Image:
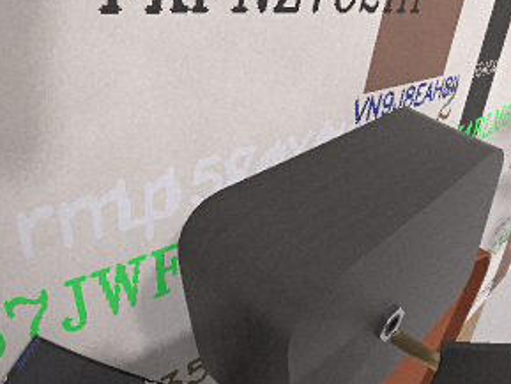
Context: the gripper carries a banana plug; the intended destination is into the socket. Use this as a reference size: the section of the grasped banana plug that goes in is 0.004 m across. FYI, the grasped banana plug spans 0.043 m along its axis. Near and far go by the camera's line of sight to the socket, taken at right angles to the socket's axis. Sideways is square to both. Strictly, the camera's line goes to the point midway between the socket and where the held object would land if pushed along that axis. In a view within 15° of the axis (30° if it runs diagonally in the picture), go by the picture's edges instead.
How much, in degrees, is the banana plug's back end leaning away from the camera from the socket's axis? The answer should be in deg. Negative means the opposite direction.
-10
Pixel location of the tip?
[394, 335]
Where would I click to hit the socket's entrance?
[392, 324]
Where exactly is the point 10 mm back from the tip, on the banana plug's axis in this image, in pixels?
[427, 356]
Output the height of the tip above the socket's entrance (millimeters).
1.4 mm
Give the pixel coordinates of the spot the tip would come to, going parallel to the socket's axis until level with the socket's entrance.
[389, 332]
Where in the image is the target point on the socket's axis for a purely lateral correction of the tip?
[397, 327]
